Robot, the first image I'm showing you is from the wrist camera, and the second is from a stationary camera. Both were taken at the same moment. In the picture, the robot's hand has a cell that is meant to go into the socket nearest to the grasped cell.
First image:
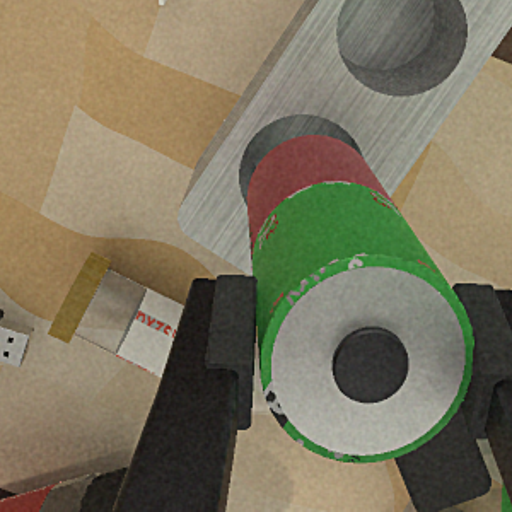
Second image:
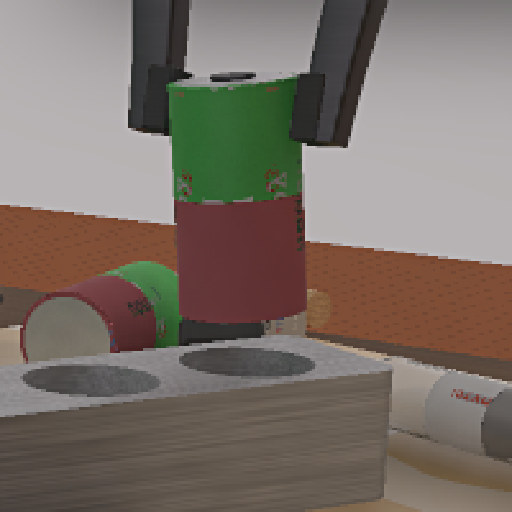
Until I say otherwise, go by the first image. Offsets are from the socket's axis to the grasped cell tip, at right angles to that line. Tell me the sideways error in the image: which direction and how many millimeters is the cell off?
Right, 1.8 mm

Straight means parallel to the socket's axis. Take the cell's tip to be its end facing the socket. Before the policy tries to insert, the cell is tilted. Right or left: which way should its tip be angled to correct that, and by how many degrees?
Right, 5 degrees

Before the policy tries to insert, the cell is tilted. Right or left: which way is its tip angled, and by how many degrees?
Left, 5 degrees

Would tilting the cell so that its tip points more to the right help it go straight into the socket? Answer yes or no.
yes
